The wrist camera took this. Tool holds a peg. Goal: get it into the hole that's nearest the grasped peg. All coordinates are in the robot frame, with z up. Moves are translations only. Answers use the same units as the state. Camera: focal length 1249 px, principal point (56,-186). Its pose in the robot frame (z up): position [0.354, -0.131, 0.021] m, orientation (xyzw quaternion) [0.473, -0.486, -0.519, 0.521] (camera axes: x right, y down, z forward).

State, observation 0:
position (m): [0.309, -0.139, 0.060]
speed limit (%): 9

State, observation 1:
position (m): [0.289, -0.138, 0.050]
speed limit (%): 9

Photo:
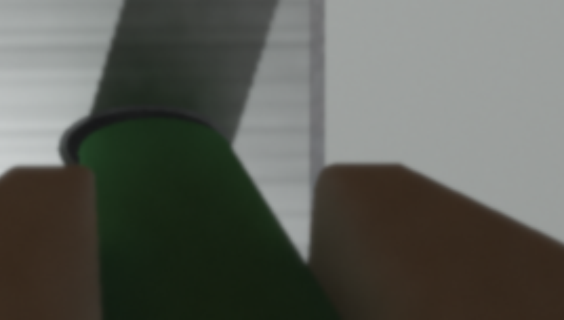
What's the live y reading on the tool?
-0.138 m

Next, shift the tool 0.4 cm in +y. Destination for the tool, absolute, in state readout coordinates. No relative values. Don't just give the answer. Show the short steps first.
Now at [0.289, -0.138, 0.050]
Move by [0.000, 0.004, 0.000]
x: 0.289 + 0.000 = 0.289
y: -0.138 + 0.004 = -0.134
z: 0.050 + 0.000 = 0.050
So: [0.289, -0.134, 0.050]

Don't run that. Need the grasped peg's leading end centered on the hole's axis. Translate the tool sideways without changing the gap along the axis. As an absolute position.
[0.289, -0.137, 0.050]

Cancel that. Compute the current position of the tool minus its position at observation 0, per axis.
[-0.020, 0.001, -0.010]
